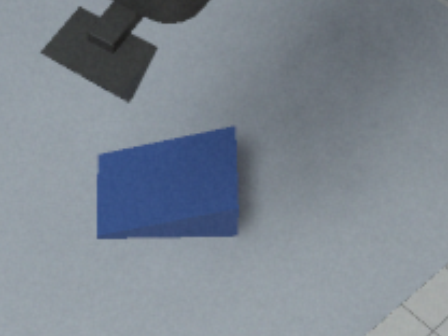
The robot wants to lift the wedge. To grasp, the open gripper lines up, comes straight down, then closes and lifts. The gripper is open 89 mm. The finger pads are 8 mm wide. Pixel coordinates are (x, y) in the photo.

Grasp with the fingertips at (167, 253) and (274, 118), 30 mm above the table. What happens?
The fingers miss it, and close on air.
